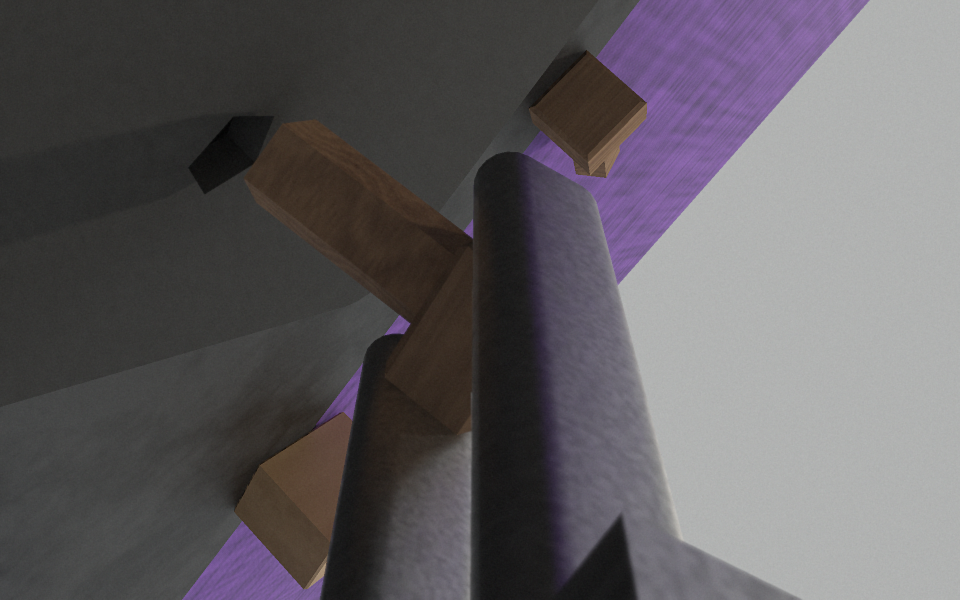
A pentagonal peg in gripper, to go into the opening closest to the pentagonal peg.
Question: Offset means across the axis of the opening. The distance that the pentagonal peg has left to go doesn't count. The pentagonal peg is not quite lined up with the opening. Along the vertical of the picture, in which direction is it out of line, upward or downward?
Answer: Upward

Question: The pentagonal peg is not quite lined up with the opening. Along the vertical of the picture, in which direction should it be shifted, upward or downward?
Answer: Downward

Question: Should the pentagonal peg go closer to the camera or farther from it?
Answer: Closer

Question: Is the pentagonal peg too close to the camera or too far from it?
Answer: Too far

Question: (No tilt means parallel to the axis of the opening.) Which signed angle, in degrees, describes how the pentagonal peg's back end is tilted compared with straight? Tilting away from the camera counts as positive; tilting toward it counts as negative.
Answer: +2°

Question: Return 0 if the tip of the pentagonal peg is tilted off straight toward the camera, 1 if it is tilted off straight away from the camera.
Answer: 0

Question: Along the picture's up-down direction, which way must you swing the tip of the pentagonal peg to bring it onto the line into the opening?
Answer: Upward

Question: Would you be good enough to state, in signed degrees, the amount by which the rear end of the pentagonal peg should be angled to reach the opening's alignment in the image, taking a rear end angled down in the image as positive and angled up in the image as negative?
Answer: +7°

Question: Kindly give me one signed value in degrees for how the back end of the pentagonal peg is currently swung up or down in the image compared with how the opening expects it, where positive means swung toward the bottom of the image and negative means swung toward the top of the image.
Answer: -7°
